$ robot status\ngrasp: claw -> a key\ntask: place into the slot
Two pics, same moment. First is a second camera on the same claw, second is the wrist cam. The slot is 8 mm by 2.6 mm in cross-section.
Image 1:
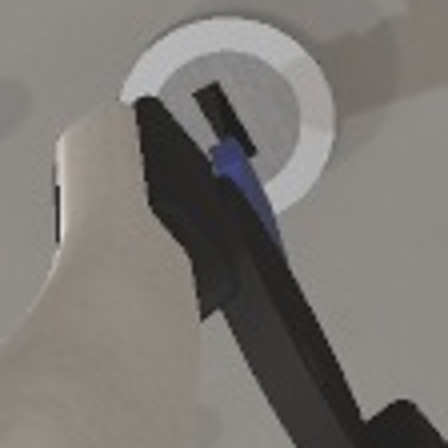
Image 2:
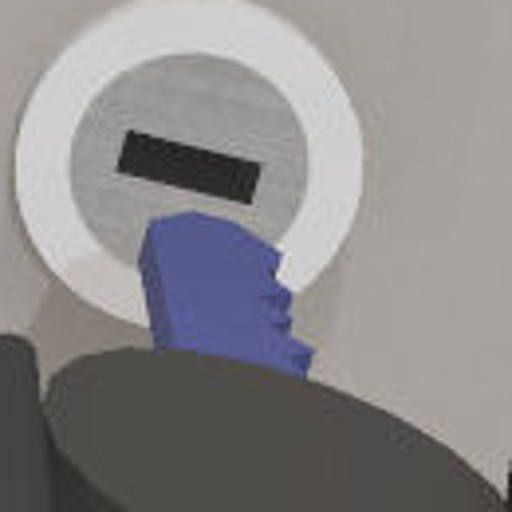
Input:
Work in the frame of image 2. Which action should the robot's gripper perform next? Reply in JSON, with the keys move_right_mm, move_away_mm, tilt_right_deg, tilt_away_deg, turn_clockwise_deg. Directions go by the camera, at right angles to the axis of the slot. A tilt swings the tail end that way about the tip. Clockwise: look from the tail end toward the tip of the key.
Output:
{"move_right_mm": -0.1, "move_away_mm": -0.1, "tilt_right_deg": 0, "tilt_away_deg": 0, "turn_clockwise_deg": 0}
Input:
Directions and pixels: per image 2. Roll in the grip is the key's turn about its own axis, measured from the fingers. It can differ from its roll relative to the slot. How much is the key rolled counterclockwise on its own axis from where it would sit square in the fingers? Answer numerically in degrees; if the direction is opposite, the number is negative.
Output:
-10
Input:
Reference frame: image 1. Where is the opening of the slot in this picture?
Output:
(225, 123)
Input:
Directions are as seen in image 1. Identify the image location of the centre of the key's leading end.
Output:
(235, 163)
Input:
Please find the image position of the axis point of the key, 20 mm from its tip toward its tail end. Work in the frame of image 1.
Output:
(261, 262)
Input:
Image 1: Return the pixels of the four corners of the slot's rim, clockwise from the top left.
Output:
(191, 93), (217, 79), (259, 153), (233, 167)
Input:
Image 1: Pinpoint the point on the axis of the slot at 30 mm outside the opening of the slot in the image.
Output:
(261, 263)
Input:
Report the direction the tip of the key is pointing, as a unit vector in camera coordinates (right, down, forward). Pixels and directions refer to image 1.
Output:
[0.02, -0.19, 0.98]
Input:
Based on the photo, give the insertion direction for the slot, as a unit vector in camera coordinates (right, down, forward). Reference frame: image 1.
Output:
[0.02, -0.19, 0.98]
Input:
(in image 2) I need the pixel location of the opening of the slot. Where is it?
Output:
(189, 167)
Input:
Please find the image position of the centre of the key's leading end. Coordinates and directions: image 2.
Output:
(208, 235)
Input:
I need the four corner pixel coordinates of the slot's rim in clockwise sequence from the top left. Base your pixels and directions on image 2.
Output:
(127, 129), (263, 163), (250, 205), (115, 171)
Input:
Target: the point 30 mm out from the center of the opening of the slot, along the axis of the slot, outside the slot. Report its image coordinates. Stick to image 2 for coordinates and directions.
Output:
(246, 396)
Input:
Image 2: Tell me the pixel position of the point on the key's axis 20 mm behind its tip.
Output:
(247, 396)
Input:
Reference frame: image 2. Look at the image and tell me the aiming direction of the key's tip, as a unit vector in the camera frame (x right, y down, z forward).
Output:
[0.02, -0.19, 0.98]
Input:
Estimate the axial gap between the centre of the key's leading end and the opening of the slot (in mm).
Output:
9.9
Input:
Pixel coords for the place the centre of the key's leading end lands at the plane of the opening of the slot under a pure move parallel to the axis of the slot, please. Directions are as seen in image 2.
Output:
(191, 168)
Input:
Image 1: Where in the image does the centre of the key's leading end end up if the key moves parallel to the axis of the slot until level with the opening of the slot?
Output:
(224, 122)
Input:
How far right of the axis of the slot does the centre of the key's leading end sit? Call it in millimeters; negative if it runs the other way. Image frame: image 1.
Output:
0.0
